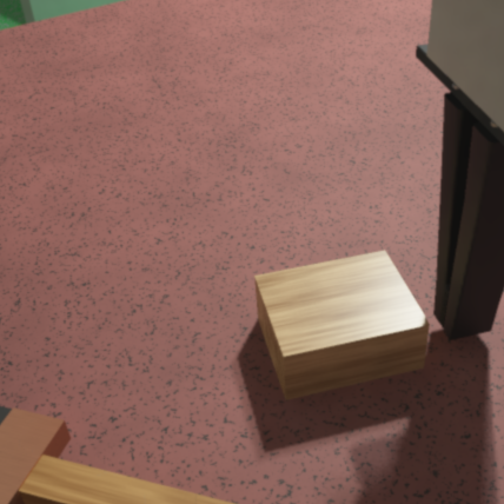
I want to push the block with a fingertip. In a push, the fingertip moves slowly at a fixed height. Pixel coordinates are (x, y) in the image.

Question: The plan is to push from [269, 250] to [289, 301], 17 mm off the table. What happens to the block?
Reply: It slides, and turns counterclockwise by about 10° (seen from above).
